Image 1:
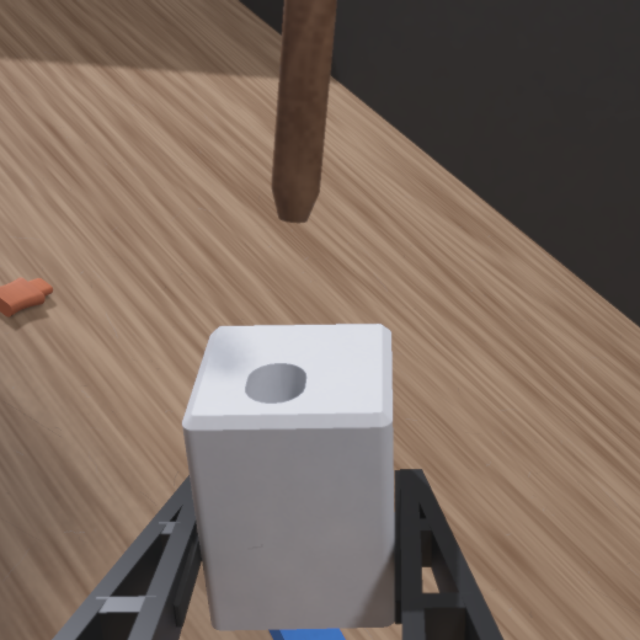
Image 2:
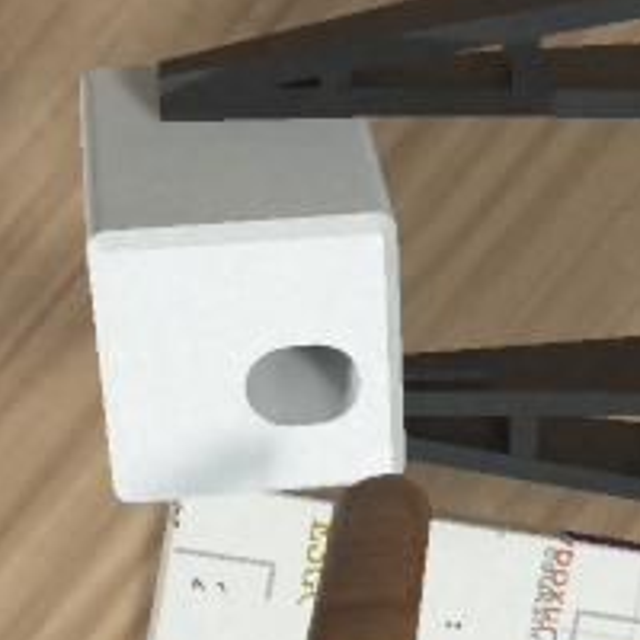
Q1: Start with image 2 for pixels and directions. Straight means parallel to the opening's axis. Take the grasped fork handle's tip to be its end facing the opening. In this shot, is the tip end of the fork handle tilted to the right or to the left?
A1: It's tilted to the right.
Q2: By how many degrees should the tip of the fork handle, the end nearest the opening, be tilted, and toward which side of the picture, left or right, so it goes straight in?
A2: 9° to the left
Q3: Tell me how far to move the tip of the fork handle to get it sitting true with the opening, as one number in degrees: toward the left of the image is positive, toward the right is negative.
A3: 9°
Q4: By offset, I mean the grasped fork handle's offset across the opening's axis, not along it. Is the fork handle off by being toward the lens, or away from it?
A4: Toward the lens, 4.0 mm.
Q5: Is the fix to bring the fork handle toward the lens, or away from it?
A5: Away from the lens, 4.0 mm.
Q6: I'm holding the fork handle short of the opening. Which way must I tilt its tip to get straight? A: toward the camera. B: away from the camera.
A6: A
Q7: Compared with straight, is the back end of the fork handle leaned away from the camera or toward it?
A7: Toward the camera
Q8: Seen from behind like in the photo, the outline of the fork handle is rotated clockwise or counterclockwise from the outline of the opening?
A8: counterclockwise
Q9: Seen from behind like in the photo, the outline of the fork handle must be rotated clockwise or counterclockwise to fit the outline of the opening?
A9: clockwise
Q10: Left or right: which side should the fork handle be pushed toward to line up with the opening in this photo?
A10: left
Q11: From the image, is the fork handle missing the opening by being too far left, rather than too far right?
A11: No
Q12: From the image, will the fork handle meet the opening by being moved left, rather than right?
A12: Yes
